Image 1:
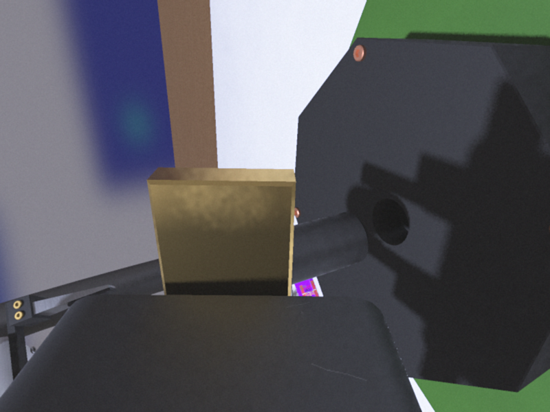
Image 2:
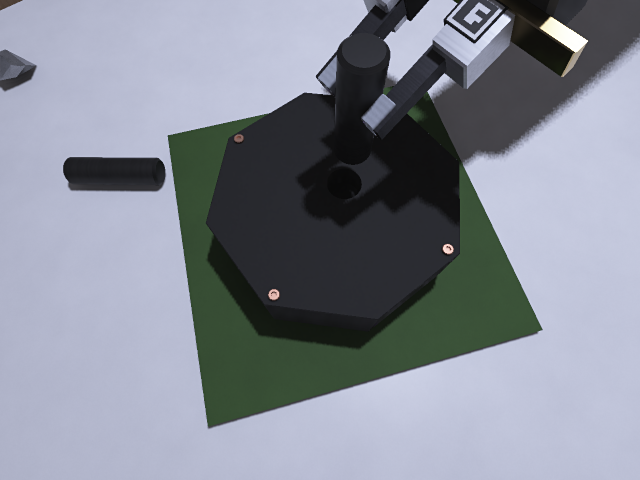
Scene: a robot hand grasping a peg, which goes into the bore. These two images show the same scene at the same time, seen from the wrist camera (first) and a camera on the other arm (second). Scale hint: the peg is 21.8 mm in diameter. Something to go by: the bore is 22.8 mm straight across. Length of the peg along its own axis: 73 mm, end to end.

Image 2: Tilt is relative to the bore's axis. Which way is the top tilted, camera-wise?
Toward the camera.

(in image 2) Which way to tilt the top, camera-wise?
Away from the camera.

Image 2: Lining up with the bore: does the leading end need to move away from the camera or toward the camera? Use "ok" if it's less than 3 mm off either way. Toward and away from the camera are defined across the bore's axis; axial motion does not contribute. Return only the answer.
Toward

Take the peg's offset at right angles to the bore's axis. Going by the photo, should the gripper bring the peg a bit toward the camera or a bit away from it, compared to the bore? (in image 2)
A bit toward the camera, 7.0 mm.
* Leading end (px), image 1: (354, 236)
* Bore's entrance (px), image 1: (389, 221)
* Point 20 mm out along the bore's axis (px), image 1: (356, 231)
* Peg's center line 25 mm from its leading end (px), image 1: (303, 251)
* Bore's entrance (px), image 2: (344, 183)
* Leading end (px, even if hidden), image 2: (352, 150)
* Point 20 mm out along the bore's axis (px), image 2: (346, 166)
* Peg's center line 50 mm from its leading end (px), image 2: (359, 90)
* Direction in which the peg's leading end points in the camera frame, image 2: [0.02, 0.31, 0.95]
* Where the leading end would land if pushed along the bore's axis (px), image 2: (349, 174)
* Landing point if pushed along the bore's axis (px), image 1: (401, 222)

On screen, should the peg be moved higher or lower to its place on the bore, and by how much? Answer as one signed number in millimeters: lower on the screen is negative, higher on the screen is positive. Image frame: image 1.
+1.8 mm
